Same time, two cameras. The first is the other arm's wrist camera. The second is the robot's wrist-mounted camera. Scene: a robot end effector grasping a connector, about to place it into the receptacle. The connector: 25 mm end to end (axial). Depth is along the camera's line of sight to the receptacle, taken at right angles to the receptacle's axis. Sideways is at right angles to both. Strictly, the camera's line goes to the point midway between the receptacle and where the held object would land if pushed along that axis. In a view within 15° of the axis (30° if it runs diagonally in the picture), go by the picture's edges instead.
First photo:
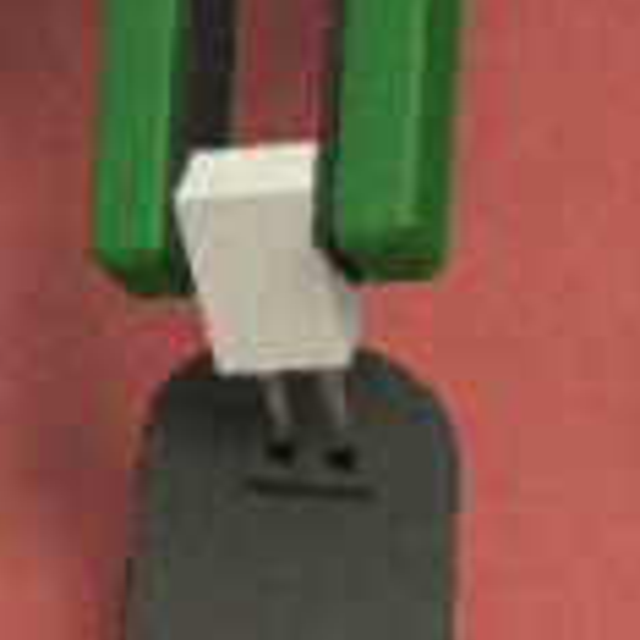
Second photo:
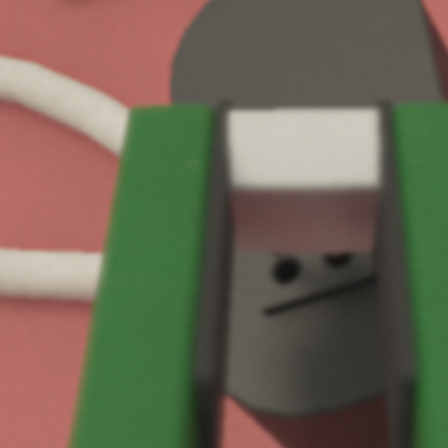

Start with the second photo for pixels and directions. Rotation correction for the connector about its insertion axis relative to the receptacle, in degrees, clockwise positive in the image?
-10
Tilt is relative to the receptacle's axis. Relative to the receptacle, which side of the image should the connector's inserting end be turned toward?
Right
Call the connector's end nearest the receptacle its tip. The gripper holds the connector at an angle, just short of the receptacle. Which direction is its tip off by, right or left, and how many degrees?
Left, 10 degrees
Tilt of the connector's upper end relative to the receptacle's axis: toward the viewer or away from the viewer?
Toward
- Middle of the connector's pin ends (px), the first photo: x=309, y=423
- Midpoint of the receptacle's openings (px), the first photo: x=312, y=453
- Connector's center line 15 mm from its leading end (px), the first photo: x=274, y=274
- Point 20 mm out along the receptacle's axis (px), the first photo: x=343, y=297
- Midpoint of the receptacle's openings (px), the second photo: x=311, y=261
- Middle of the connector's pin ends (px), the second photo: x=305, y=245
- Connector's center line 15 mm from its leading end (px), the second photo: x=304, y=190
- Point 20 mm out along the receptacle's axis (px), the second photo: x=224, y=153
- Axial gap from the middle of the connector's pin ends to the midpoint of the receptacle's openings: 0.0035 m
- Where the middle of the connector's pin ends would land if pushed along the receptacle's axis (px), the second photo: x=319, y=262
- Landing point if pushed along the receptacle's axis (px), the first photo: x=304, y=449
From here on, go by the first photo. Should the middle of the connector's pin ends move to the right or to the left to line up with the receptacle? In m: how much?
0.0007 m right
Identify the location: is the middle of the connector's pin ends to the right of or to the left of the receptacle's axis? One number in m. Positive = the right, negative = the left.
-0.0007
